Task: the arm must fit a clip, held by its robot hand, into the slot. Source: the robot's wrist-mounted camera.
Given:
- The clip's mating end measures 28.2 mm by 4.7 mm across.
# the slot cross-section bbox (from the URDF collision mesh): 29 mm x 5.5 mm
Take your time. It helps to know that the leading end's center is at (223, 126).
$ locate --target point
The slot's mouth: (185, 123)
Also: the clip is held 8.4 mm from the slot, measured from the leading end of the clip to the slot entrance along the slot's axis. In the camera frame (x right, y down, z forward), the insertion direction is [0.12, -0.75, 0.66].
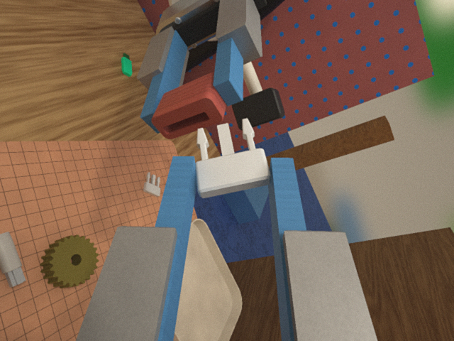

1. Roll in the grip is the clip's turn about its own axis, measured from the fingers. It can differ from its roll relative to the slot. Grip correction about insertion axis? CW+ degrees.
+7°
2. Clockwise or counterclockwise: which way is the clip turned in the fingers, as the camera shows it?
counterclockwise
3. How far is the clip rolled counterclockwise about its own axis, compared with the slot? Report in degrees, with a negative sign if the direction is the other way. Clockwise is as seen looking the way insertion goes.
-20
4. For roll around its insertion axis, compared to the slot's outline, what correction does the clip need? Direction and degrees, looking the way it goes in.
Counterclockwise 20°
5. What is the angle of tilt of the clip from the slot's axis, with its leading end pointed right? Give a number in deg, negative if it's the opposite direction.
-18
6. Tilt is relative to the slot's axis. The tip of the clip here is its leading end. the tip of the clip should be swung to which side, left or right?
right
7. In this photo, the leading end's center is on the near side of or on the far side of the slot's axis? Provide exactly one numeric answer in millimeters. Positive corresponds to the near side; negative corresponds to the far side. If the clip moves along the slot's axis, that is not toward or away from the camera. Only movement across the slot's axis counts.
13.0
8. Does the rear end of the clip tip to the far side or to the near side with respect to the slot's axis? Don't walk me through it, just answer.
Far side
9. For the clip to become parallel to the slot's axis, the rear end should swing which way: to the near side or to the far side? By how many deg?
Near side, 5°
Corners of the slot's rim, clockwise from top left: (161, 127), (205, 111), (210, 119), (167, 134)
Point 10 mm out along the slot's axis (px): (180, 135)
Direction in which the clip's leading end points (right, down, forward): [-0.16, -0.84, 0.53]
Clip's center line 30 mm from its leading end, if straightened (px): (213, 171)
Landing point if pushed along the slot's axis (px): (225, 116)
